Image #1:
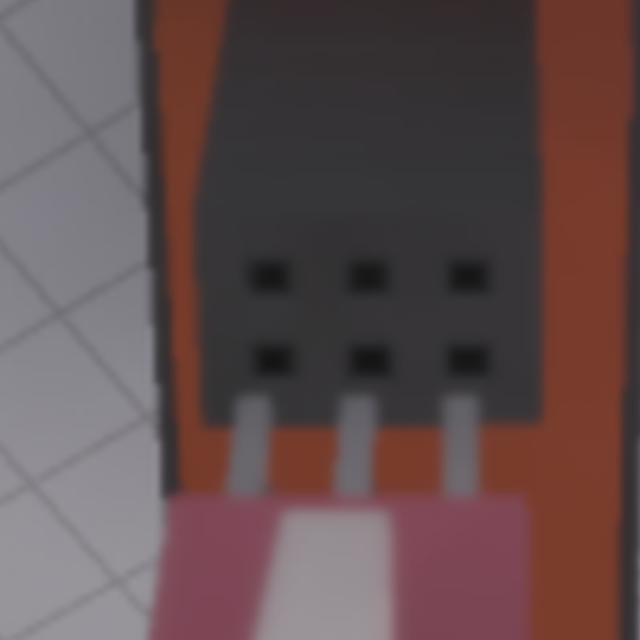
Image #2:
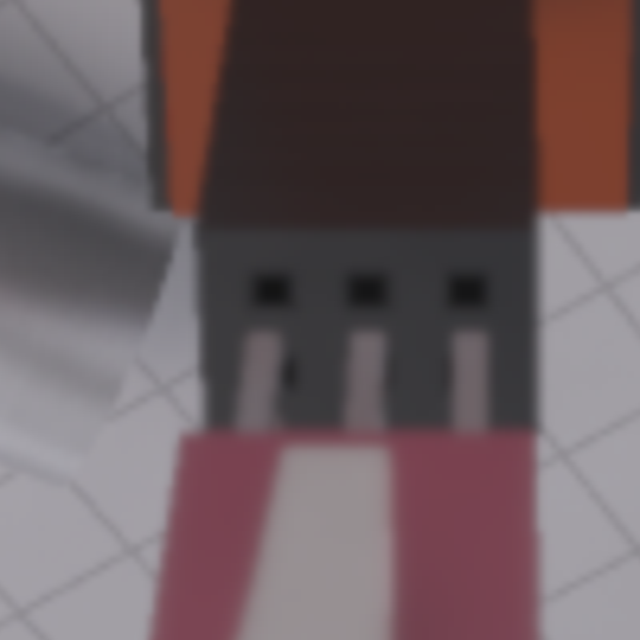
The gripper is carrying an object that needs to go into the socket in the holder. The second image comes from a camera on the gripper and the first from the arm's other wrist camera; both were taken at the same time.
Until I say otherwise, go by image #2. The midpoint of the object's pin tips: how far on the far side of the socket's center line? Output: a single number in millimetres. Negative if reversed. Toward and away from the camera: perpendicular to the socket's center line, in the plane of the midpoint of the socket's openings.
-2.3

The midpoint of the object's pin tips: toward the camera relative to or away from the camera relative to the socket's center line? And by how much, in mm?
toward, 2.3 mm

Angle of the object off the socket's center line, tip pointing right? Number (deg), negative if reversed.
0.0

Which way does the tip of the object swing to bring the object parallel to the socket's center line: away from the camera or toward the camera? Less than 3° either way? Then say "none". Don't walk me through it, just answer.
none

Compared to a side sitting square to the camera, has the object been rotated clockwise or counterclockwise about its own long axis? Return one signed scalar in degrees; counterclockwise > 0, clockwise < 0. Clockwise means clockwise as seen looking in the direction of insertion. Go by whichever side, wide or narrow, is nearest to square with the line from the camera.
3.7
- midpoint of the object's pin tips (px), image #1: (359, 453)
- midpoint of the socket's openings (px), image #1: (369, 323)
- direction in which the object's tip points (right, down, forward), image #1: [-0.01, -0.44, 0.90]
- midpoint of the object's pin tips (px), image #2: (368, 389)
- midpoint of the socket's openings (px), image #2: (369, 334)
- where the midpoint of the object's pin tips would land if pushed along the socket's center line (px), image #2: (374, 297)
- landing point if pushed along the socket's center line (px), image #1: (364, 361)

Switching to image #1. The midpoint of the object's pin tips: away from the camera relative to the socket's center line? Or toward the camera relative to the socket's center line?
away

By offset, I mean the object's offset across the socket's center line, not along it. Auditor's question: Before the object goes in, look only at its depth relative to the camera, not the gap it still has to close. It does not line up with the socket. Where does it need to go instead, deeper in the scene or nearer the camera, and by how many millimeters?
Nearer the camera, 2.3 mm
